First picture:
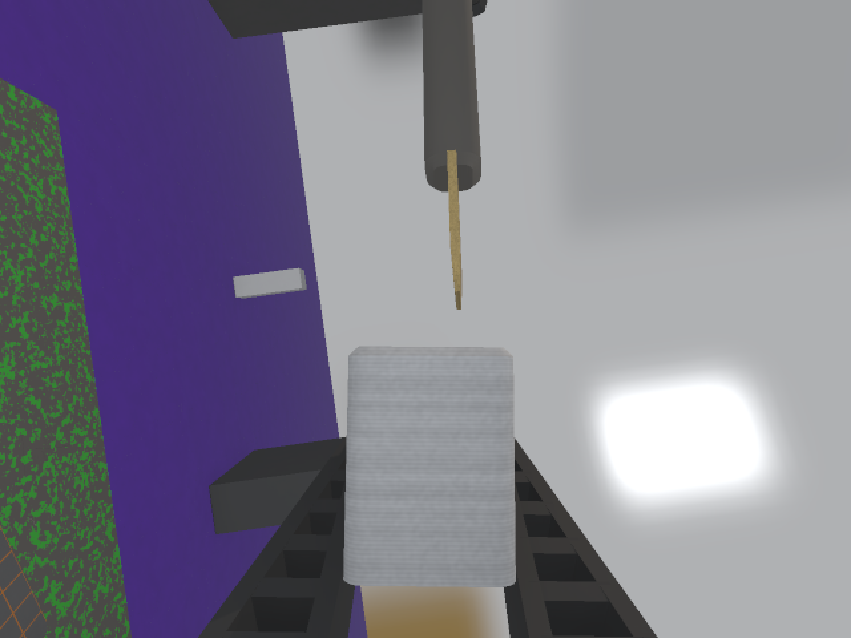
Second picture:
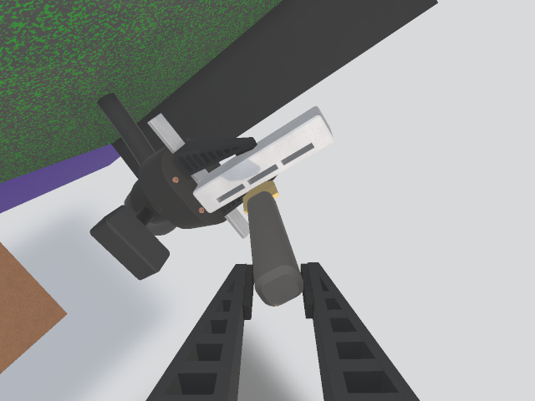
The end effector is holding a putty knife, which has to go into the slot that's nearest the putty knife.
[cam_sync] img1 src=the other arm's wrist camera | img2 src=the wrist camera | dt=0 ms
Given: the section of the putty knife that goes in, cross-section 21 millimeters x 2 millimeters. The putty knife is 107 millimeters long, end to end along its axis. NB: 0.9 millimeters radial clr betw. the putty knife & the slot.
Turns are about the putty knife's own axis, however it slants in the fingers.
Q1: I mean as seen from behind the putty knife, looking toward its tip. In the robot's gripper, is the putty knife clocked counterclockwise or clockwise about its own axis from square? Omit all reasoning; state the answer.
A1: counterclockwise

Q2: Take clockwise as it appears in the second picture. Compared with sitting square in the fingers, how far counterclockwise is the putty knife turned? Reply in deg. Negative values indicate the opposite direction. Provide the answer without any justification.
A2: 27

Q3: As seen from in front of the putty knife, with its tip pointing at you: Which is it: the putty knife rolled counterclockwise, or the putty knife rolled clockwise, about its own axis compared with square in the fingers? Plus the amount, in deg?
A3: clockwise, 27°
